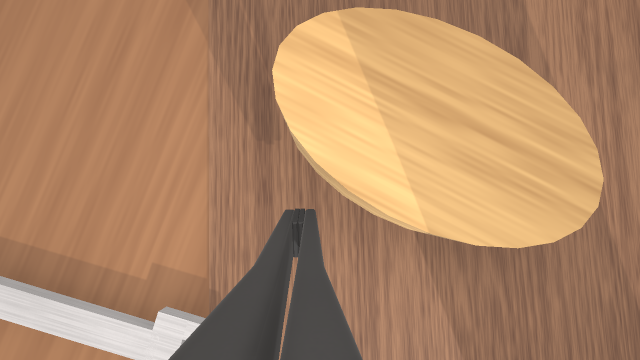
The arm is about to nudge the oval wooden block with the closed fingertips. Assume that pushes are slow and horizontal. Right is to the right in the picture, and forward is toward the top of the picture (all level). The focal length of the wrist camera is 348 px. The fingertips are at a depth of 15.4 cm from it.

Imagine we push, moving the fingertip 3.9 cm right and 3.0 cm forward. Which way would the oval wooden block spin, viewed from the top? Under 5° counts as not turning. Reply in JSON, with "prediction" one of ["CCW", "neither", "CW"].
{"prediction": "neither"}
